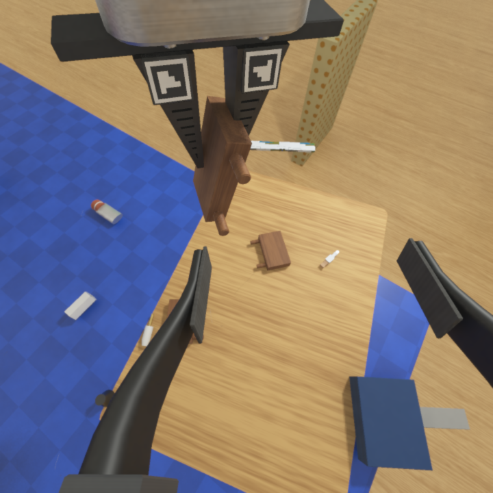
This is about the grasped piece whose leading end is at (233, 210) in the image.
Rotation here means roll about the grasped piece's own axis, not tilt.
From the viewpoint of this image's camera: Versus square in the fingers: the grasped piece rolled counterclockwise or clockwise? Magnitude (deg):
15° clockwise
